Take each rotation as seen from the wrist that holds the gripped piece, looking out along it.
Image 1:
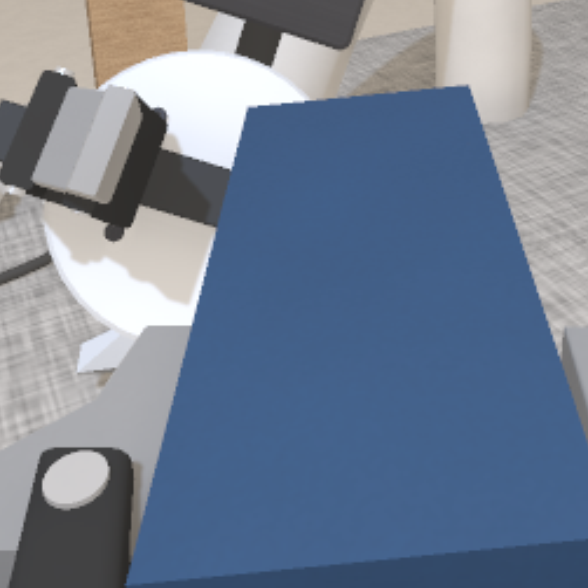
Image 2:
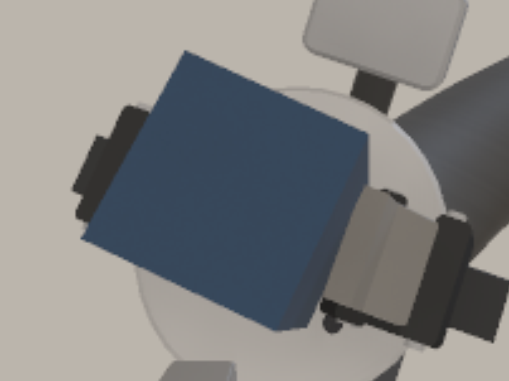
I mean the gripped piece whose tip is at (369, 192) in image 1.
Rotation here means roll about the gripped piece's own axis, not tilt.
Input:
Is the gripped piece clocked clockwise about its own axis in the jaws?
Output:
No

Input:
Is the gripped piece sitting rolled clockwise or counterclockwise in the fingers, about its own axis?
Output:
Counterclockwise

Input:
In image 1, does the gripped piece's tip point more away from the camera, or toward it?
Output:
Away
